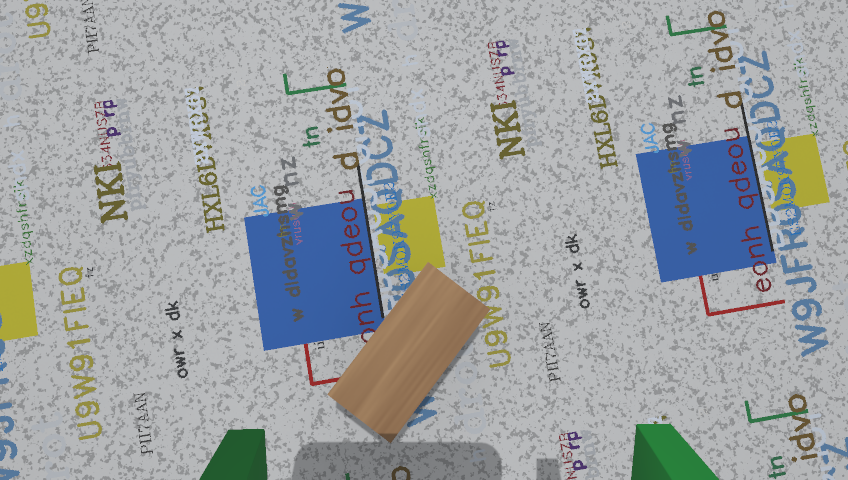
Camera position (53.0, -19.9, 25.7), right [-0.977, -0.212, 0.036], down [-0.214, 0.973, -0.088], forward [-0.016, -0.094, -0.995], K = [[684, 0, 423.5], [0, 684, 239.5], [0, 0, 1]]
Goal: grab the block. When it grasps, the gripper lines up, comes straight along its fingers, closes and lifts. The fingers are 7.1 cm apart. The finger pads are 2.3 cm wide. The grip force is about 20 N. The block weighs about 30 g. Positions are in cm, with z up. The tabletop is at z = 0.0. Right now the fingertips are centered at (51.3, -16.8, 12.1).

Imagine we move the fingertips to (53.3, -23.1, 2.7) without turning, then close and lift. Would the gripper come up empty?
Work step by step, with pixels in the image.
Open fingertips: (306, 208) and (515, 208)
Their height above the table: 2.7 cm
Way in: clear.
Between the pads: nothing. They close 0.2 cm to the side of it.
Answer: Yes.
